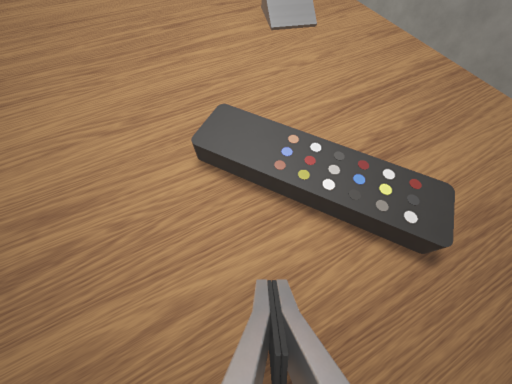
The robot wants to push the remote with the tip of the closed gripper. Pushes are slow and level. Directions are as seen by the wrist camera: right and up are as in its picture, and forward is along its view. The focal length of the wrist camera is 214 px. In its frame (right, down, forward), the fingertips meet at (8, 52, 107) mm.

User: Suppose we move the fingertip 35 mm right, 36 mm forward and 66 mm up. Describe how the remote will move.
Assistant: It slides, and turns counterclockwise by about 20° (seen from above).
